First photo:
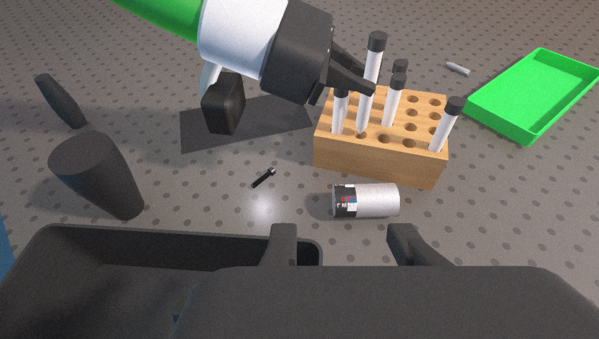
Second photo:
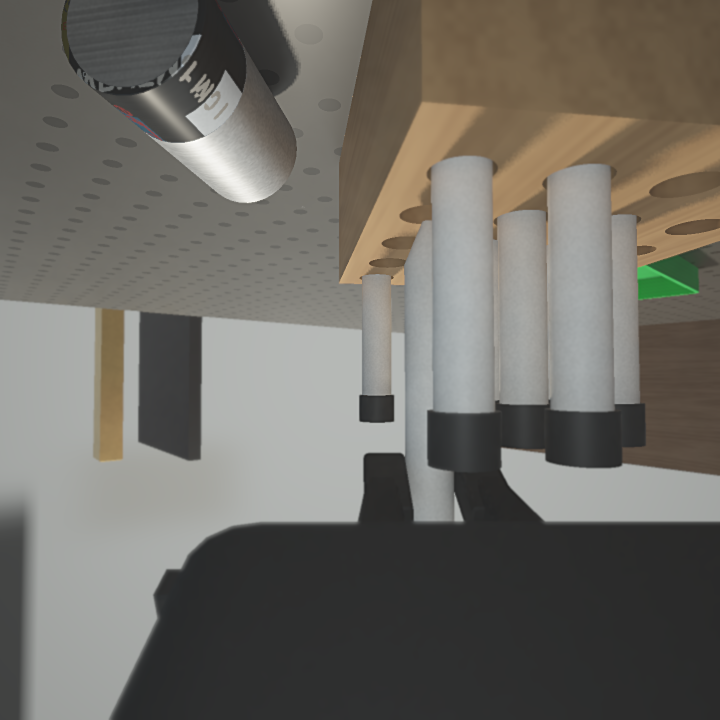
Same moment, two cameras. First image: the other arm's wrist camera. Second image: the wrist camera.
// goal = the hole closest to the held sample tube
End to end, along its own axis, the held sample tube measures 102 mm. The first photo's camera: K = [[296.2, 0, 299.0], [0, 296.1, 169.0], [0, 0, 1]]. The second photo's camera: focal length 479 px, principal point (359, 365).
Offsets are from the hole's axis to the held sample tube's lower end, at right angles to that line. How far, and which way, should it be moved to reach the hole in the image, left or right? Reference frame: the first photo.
1.0 mm right

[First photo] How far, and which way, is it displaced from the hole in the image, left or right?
1.0 mm left
